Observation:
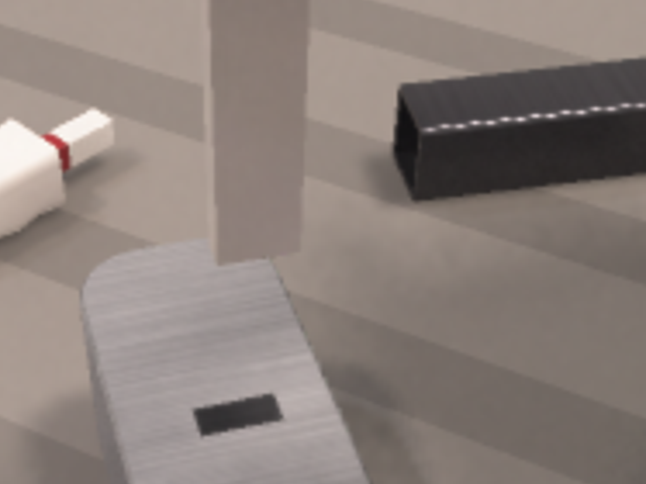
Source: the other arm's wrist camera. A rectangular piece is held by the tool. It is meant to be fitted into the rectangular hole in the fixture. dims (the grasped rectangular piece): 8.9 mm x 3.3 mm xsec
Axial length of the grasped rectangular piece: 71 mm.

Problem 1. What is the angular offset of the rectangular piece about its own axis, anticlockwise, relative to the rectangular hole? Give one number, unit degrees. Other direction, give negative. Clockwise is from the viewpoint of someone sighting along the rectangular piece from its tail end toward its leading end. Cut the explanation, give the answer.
0
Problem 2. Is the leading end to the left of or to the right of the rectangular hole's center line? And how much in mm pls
2.0 mm right
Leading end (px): [254, 253]
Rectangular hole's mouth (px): [237, 414]
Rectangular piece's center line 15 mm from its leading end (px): [254, 129]
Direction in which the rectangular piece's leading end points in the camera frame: [0.01, 0.65, 0.76]
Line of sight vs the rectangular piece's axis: 50°
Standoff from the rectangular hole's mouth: 24.8 mm
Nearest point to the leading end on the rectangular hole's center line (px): [235, 251]
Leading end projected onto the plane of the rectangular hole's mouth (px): [254, 416]
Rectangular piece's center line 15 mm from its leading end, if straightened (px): [254, 129]
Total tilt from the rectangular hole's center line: 0°
